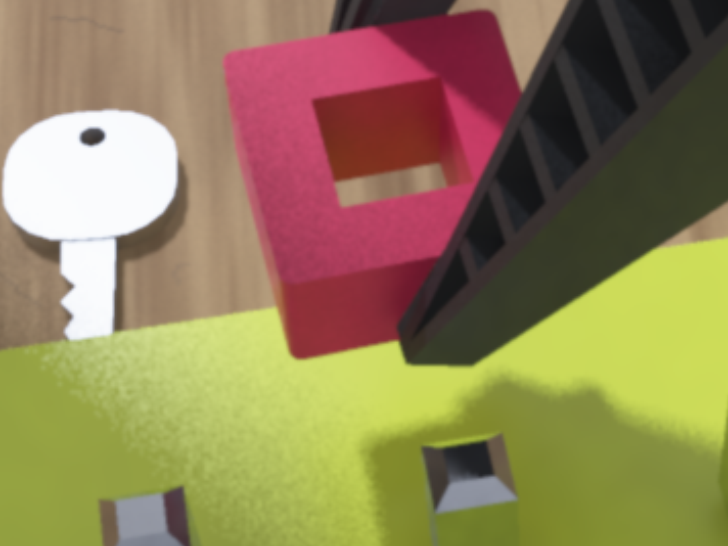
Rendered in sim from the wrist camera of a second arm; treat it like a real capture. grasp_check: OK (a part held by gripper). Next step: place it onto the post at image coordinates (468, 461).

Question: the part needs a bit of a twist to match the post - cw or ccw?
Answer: cw
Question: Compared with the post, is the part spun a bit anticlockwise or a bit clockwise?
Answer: anticlockwise
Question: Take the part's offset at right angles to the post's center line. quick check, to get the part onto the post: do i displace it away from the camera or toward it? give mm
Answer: toward the camera, 28.9 mm
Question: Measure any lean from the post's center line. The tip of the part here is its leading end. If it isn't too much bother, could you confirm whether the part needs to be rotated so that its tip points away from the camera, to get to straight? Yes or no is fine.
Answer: No
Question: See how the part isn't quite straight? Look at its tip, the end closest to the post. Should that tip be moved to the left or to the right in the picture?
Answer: Right
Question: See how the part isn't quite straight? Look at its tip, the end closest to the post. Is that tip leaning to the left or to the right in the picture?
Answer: Left
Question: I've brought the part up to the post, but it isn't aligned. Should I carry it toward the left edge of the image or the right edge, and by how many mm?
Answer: The right edge, 5.5 mm
